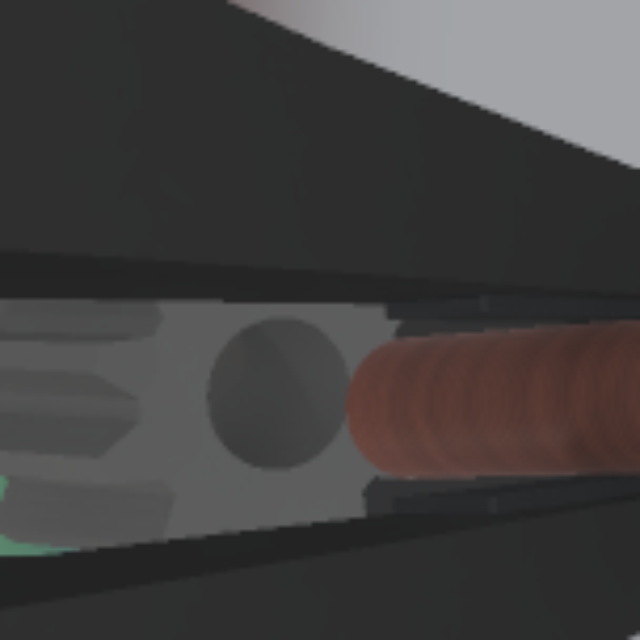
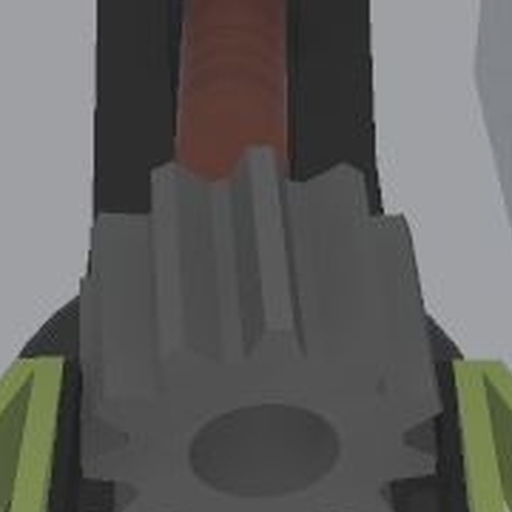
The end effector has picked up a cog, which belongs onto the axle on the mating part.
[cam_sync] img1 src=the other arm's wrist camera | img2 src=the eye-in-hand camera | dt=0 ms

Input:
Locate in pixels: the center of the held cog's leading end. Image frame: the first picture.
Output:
(281, 393)
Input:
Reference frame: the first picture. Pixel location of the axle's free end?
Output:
(412, 407)
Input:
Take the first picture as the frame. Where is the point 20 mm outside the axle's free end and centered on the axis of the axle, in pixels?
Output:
(223, 417)
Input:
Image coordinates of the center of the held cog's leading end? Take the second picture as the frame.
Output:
(247, 270)
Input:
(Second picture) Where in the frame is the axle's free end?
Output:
(231, 156)
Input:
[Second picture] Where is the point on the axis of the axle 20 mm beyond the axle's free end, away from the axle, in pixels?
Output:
(227, 333)
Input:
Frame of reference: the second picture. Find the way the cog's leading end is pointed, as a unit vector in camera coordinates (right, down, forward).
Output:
[-0.07, -0.76, 0.65]
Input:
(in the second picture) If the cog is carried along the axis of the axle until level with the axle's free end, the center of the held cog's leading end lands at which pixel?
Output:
(248, 157)
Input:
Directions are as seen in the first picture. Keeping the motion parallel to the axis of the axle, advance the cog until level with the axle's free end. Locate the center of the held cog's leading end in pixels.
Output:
(411, 385)
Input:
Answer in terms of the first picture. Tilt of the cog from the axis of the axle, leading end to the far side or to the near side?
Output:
far side
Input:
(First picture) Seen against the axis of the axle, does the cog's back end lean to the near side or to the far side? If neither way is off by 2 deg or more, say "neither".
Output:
near side
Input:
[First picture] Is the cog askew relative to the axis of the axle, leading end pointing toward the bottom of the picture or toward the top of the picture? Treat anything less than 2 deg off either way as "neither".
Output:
down
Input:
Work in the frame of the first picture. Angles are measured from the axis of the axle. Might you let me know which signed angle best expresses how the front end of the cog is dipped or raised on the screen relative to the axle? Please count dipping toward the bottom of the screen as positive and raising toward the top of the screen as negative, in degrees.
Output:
+4.3°
